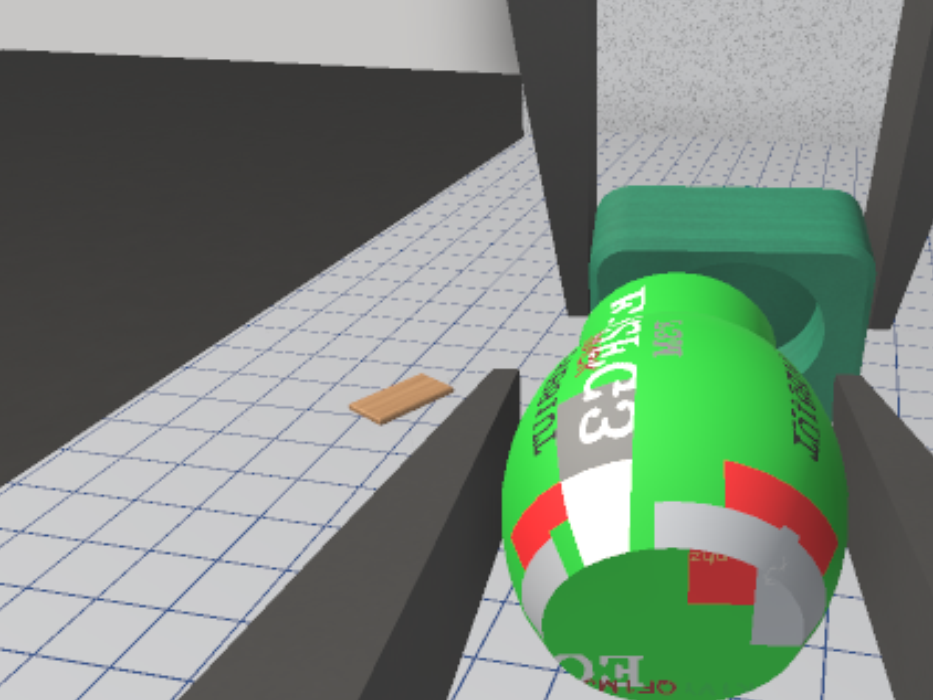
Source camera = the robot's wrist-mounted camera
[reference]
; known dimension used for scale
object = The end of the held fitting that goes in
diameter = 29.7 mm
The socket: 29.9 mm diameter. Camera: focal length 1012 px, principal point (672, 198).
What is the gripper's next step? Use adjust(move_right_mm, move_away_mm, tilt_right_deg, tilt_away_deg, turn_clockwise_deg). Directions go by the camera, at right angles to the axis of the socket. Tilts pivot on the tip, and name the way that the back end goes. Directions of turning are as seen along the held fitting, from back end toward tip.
adjust(8.9, 8.0, 0, 1, 0)
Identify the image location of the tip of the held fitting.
(677, 346)
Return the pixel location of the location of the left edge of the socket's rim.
(643, 335)
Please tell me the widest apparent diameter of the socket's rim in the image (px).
181 px
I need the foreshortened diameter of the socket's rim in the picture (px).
134 px
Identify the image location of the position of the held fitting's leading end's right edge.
(770, 345)
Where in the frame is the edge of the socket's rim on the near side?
(733, 262)
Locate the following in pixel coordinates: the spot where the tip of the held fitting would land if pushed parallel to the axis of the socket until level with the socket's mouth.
(678, 297)
